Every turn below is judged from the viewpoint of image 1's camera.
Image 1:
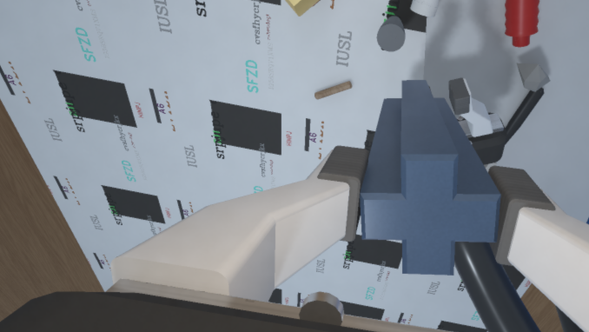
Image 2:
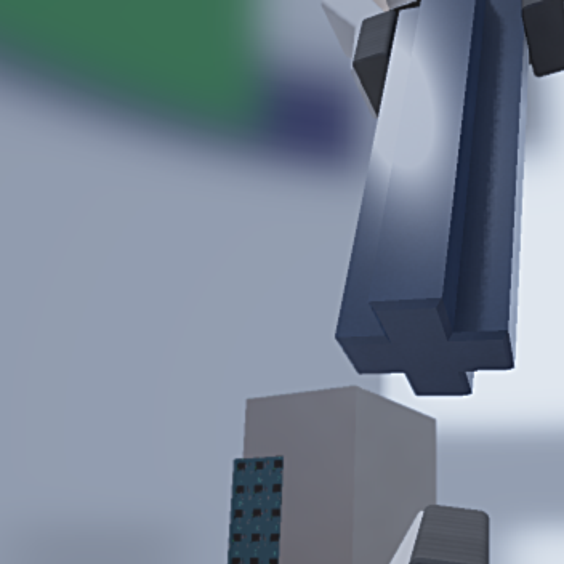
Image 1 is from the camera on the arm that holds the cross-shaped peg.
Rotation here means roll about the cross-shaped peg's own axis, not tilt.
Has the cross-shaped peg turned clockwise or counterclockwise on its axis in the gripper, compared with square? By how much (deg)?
7.6 deg counterclockwise
